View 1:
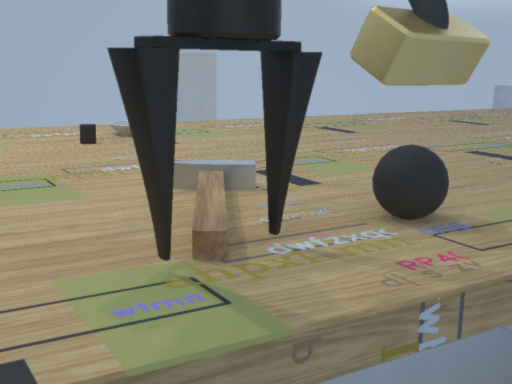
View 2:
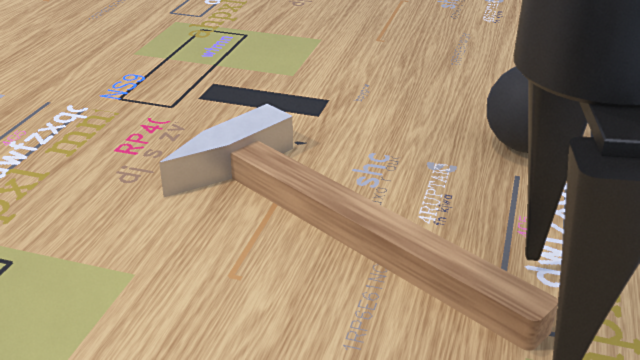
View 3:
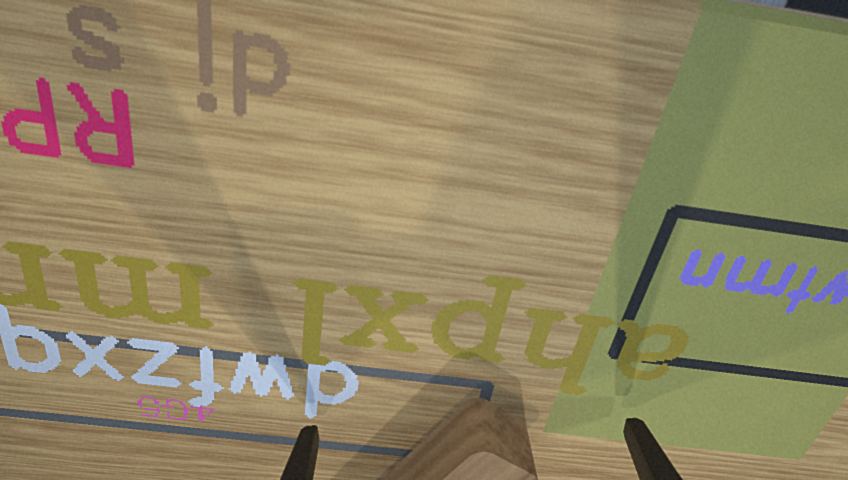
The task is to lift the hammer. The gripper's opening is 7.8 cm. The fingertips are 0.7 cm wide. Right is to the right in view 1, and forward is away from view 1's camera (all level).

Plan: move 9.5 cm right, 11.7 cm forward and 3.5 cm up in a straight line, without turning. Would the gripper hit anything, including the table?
Yes
